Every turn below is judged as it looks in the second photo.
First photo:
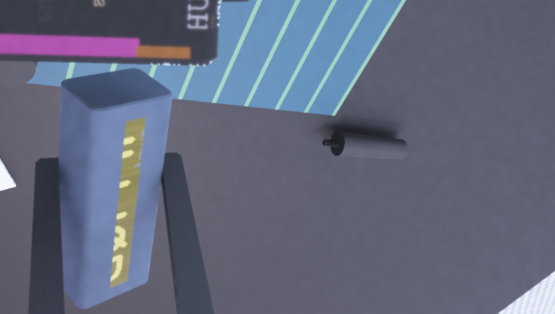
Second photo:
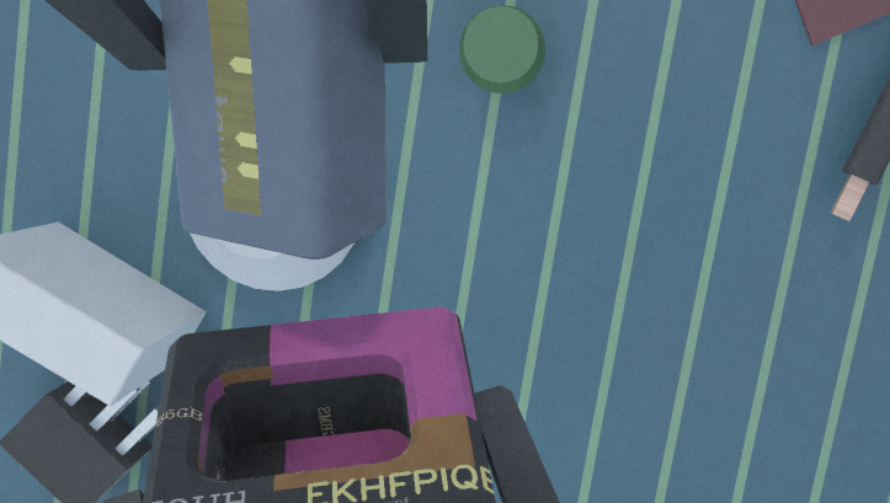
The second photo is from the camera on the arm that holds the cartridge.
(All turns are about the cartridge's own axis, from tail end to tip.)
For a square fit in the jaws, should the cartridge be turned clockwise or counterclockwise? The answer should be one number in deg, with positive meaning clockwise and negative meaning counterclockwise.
-25.8

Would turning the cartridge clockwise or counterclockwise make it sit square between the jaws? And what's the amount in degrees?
Counterclockwise, 25.8°
